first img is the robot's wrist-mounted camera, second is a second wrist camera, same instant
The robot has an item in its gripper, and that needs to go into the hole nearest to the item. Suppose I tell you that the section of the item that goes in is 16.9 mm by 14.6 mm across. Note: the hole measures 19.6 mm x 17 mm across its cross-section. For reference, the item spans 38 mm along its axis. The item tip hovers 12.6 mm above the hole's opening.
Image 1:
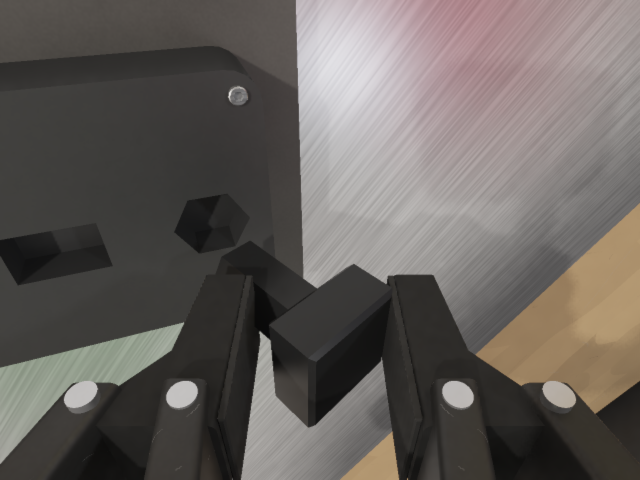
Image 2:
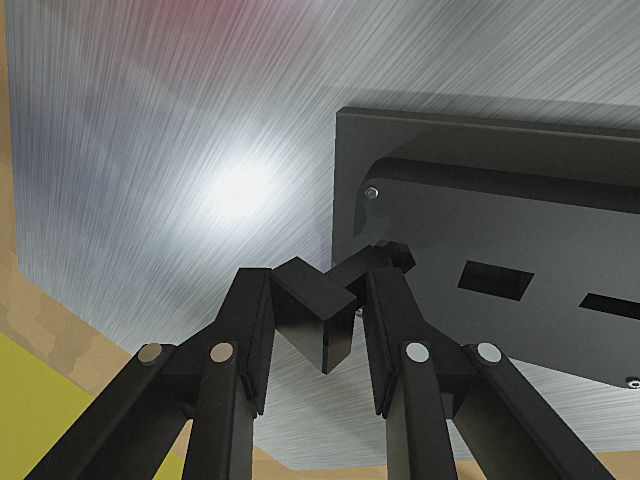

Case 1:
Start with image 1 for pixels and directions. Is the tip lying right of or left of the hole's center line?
Right

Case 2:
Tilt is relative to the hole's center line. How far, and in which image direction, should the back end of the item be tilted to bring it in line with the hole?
26.1° to the left

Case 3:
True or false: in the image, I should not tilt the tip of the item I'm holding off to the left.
True
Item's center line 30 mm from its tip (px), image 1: [324, 338]
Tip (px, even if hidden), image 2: [377, 265]
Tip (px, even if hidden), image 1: [237, 269]

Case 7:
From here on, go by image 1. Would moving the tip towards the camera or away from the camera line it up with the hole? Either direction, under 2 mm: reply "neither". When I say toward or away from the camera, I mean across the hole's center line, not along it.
Towards
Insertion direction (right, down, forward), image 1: [-0.33, -0.58, 0.74]
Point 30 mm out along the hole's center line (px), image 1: [234, 304]
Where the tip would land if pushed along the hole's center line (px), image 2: [384, 245]

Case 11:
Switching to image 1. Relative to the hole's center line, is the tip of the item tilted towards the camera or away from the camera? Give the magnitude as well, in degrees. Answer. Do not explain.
Towards, 3.7°
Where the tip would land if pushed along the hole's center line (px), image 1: [228, 239]
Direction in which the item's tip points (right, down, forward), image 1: [-0.72, -0.45, 0.53]
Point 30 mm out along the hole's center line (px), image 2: [376, 315]
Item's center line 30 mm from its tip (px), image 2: [316, 309]
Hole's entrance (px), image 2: [390, 259]
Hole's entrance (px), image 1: [212, 224]
